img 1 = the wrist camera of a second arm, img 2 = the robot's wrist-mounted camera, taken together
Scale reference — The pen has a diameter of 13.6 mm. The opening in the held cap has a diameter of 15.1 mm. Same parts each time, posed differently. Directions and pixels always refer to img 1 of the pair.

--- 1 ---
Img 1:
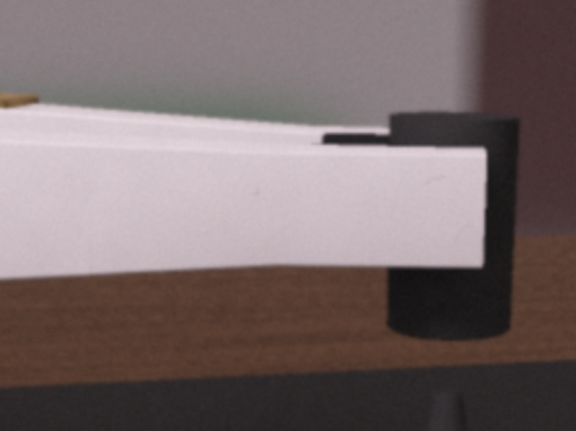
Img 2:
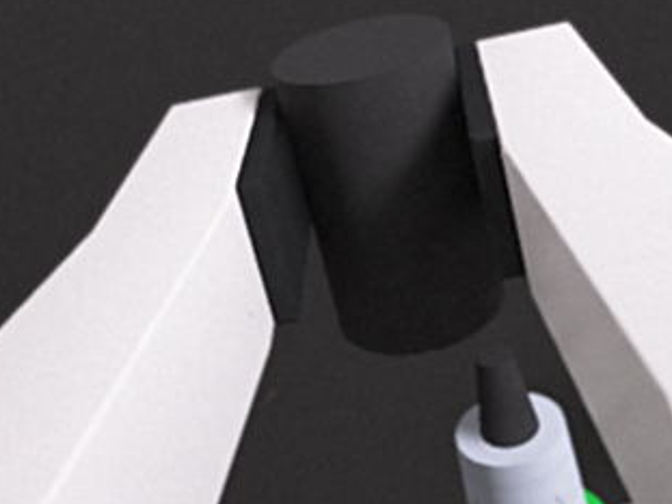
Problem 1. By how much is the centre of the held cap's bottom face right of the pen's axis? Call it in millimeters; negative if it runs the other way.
-0.3
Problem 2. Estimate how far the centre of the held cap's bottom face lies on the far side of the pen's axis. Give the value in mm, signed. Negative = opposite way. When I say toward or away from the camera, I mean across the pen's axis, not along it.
6.3
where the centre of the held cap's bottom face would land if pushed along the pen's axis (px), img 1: [446, 379]

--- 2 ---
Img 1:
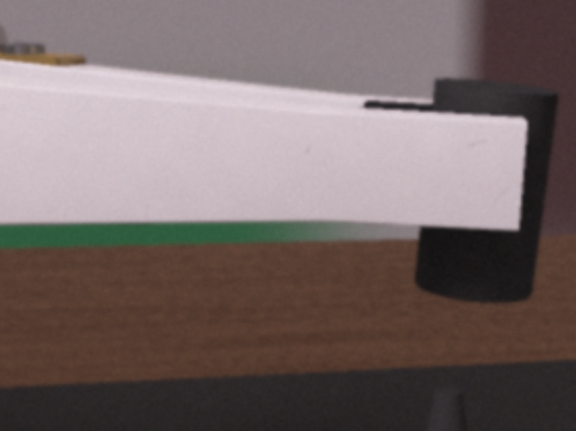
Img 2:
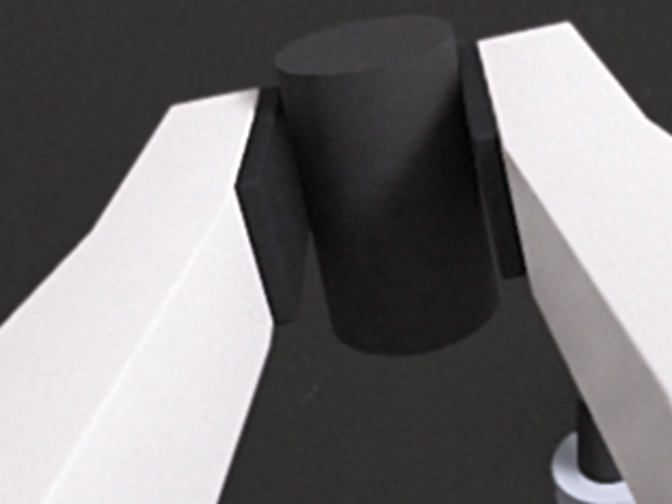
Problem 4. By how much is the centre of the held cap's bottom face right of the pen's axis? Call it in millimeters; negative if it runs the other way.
3.1
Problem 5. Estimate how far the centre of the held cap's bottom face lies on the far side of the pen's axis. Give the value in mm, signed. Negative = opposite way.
17.0
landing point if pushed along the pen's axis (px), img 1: [470, 363]

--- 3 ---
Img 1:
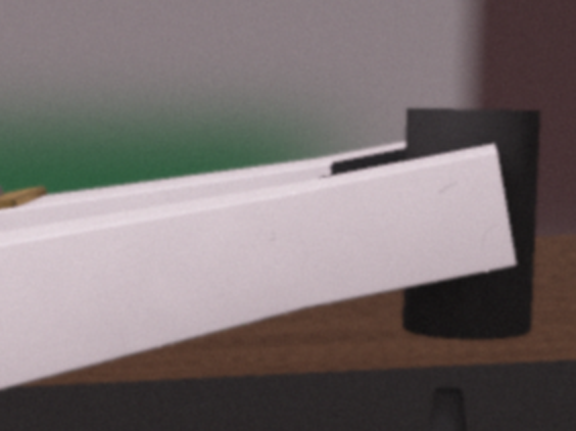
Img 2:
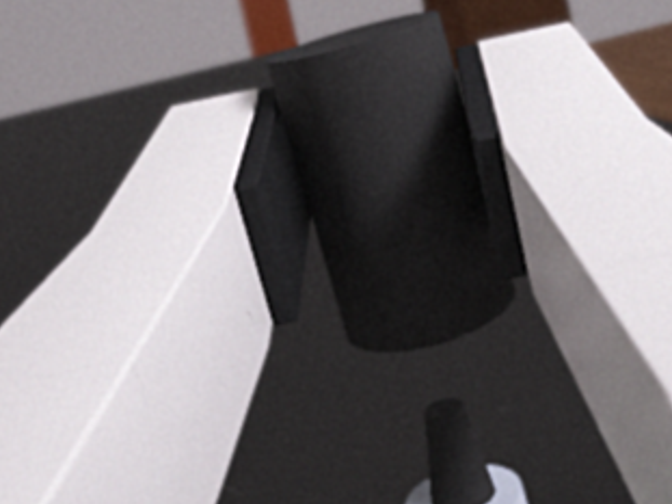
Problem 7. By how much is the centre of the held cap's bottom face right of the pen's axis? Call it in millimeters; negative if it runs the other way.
2.3
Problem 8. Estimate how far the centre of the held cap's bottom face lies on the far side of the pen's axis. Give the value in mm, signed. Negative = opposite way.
-0.6
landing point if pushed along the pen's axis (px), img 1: [464, 392]

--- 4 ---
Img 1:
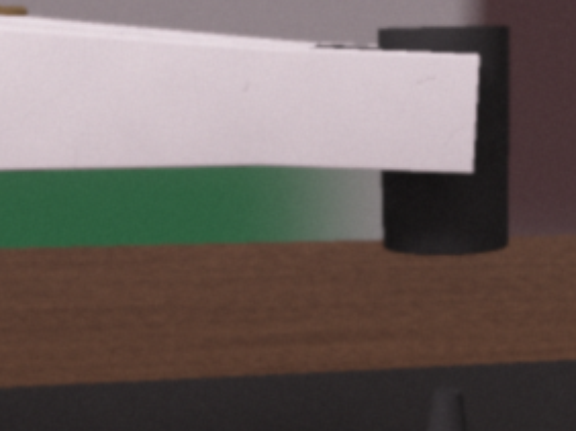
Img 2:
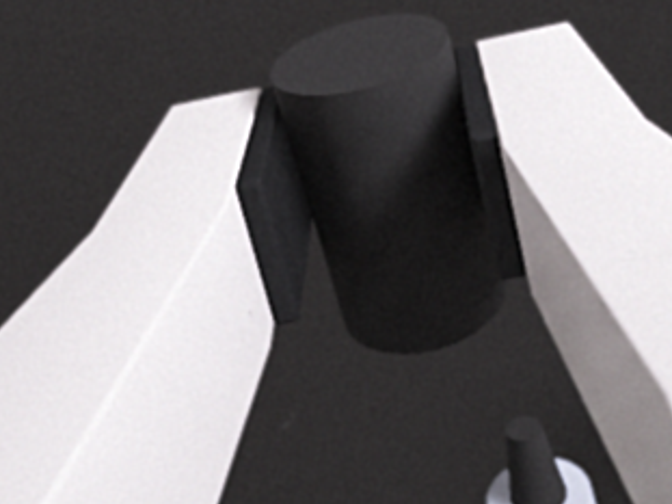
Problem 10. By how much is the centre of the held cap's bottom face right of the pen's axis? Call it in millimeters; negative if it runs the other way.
-1.0
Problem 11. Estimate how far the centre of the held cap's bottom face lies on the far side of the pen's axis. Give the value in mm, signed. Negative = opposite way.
7.3
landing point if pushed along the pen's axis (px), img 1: [442, 377]

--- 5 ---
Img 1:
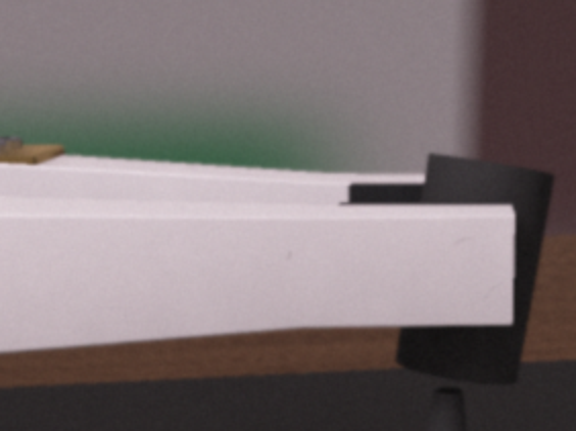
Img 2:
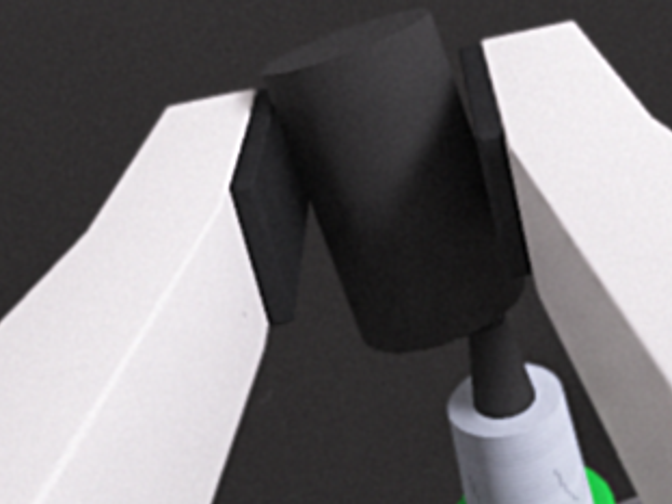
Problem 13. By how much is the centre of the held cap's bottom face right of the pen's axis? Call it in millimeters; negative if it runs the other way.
1.0
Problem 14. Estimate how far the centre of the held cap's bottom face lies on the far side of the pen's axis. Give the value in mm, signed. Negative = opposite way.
4.0
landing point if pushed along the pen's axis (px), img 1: [455, 383]

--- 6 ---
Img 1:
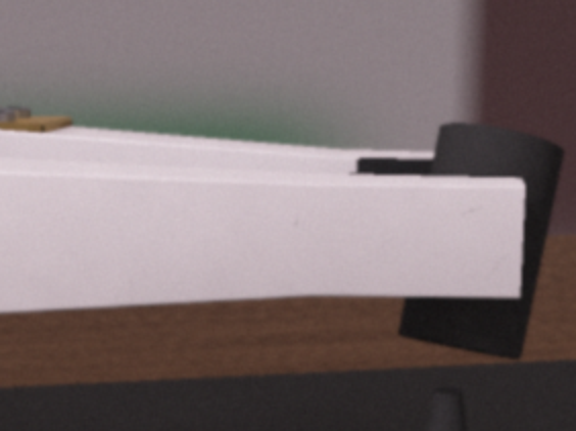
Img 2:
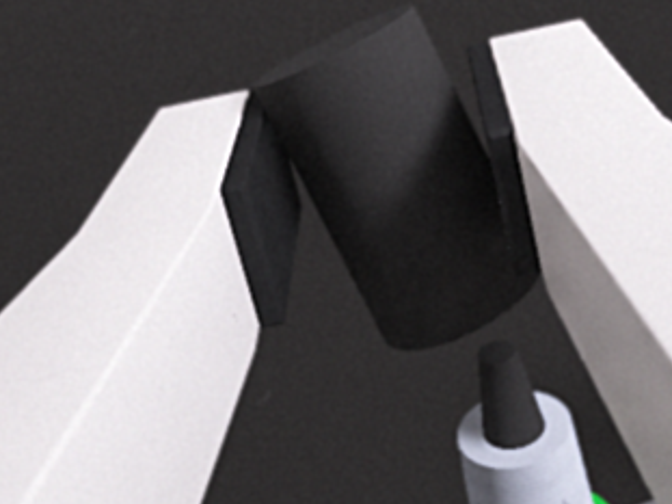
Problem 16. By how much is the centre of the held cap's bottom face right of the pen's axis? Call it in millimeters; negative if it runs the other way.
1.3
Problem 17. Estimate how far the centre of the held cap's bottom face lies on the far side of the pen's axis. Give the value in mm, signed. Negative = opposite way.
2.3
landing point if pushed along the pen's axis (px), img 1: [457, 386]
